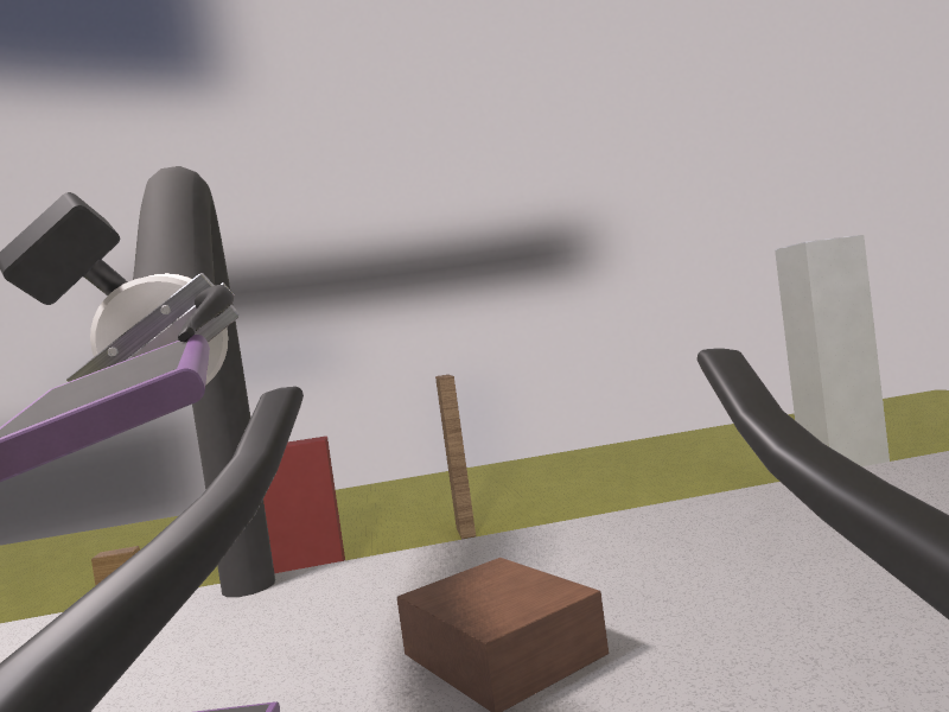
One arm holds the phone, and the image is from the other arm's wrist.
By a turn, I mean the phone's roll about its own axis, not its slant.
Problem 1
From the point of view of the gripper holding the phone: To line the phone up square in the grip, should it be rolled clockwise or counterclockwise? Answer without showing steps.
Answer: Clockwise
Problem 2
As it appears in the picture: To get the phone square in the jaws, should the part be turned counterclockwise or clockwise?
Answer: Counterclockwise
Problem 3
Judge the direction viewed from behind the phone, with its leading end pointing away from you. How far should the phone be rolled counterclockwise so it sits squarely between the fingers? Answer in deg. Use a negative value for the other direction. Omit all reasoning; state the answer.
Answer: -18
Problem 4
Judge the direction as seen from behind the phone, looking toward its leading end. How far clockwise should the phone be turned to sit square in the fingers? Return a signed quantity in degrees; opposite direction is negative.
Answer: 18
